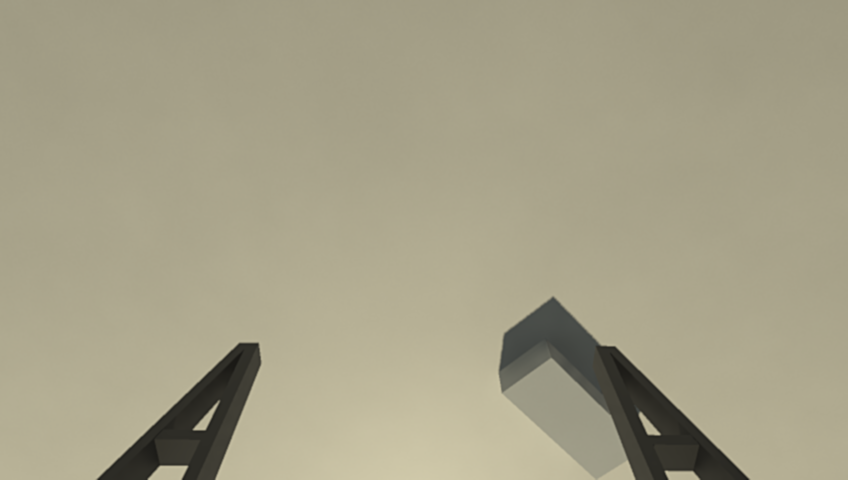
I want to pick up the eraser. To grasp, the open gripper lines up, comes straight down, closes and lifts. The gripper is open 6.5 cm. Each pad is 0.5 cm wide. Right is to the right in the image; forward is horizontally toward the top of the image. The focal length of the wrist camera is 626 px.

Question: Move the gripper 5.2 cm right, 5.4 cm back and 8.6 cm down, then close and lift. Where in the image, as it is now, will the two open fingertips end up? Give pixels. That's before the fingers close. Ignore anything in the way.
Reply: (481, 339) and (665, 341)

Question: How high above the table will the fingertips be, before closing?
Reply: 0.5 cm

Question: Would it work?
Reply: No
